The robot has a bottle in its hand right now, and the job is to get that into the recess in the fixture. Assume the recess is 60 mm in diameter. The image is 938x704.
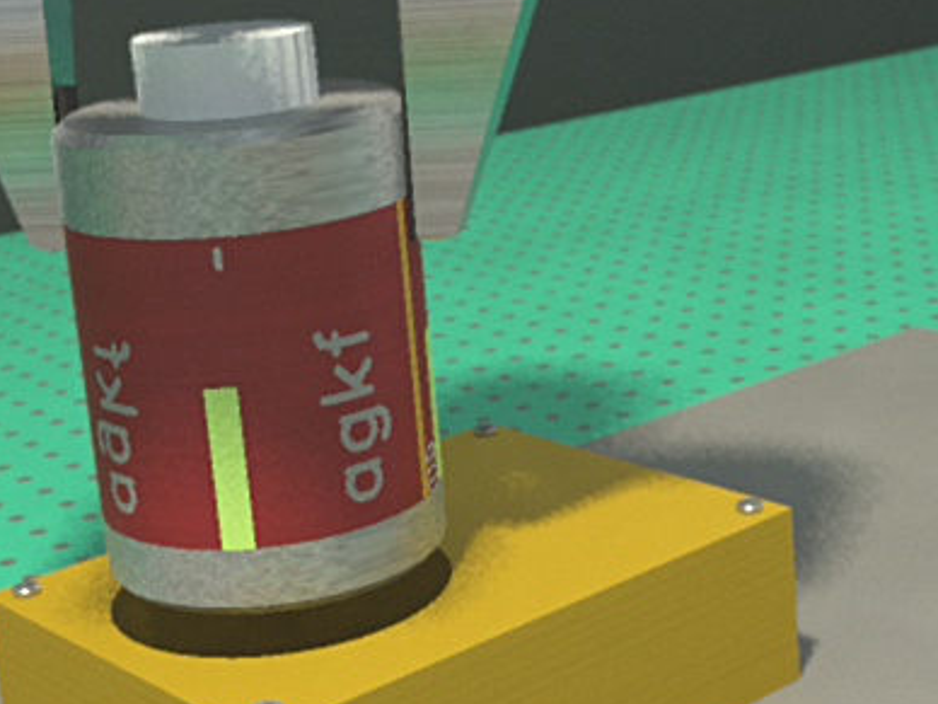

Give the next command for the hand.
It's lined up and straight, so guide it straight in.
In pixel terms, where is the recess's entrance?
(282,585)
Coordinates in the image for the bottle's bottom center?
(280,550)
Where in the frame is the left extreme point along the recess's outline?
(110,609)
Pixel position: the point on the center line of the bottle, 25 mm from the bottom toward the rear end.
(265,415)
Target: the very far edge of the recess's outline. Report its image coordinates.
(275,527)
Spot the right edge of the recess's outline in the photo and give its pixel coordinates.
(450,563)
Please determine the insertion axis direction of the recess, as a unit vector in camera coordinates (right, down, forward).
[0.07, 0.96, 0.26]
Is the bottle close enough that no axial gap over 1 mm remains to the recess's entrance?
No
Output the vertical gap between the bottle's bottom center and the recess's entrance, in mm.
7
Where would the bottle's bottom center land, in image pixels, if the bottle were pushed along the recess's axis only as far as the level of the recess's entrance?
(284,585)
